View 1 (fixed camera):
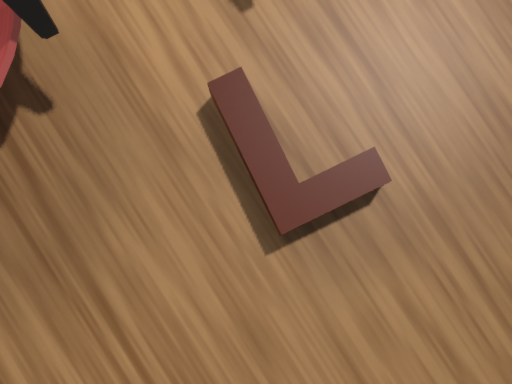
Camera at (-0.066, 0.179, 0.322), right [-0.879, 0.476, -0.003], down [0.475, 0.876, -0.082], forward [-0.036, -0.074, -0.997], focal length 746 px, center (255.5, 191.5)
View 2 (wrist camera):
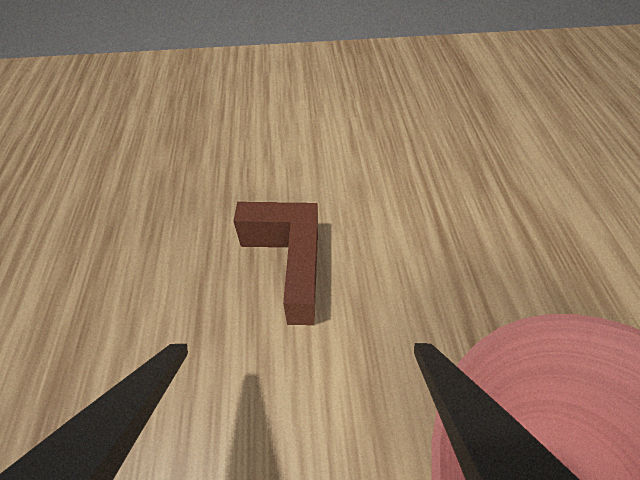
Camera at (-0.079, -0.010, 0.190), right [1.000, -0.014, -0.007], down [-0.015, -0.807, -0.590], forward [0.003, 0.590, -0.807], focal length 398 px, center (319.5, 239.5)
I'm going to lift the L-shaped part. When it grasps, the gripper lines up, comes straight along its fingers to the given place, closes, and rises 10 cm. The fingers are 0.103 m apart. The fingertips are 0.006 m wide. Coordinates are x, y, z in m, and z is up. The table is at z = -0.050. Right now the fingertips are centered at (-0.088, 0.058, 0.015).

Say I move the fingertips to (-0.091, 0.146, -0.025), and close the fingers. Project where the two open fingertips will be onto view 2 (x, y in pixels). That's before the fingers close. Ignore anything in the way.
(223, 242) and (377, 242)

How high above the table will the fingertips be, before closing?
0.025 m

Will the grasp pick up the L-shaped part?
Yes.

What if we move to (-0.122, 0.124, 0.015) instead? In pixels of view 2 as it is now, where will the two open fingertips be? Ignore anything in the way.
(148, 233) and (334, 232)

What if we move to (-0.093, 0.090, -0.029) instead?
(210, 323) and (384, 322)

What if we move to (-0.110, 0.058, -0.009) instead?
(157, 366) and (362, 366)

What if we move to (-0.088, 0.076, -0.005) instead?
(204, 328) and (401, 328)
